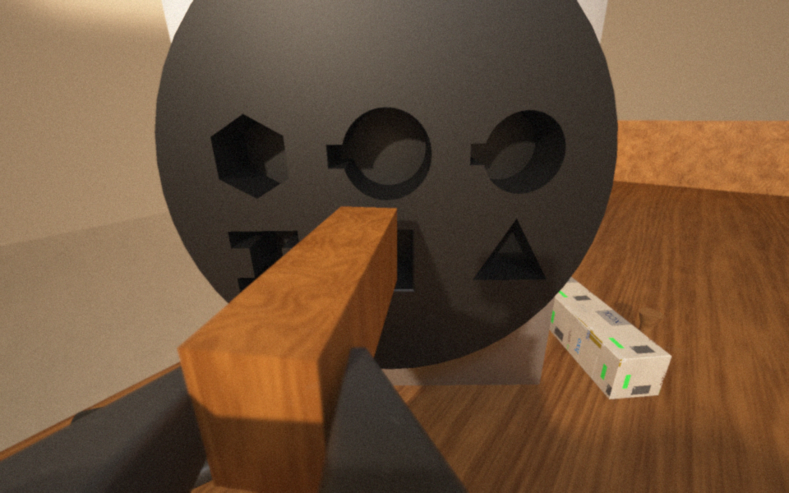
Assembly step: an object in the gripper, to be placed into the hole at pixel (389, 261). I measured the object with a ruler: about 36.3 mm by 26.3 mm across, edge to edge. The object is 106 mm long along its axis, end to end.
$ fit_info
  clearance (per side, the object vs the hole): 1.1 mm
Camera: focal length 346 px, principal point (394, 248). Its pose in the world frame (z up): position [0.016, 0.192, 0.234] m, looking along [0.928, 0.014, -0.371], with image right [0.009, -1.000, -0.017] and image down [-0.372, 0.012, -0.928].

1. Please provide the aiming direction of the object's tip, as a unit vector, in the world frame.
[0.99, -0.13, -0.02]

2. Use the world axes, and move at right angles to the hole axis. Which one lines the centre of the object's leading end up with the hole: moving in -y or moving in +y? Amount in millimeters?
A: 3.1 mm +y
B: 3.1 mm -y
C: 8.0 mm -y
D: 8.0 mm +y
C

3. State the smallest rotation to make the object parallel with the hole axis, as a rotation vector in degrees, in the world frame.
[0, -1, 7]

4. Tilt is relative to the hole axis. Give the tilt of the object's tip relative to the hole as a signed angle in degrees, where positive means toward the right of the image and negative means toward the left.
+7°

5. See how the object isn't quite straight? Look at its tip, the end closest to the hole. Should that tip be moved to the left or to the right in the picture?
Left

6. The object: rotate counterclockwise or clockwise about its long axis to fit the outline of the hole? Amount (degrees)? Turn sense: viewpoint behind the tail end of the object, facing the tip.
counterclockwise, 1°

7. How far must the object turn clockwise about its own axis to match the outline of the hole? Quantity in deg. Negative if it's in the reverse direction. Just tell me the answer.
-1

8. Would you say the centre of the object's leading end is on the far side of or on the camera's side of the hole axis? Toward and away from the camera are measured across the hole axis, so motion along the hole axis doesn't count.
camera's side

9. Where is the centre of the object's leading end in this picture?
(369, 244)

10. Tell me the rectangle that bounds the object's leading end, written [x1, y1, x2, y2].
[341, 206, 397, 280]

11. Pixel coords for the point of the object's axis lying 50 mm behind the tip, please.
(340, 293)

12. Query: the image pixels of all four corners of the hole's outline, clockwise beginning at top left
(363, 231), (413, 231), (412, 289), (367, 290)

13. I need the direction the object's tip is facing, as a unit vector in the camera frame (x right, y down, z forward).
[0.14, -0.35, 0.92]

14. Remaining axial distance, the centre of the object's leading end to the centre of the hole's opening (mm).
35.0 mm

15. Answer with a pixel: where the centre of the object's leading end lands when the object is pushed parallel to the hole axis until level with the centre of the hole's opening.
(374, 222)

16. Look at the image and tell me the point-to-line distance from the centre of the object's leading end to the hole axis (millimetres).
26.0 mm
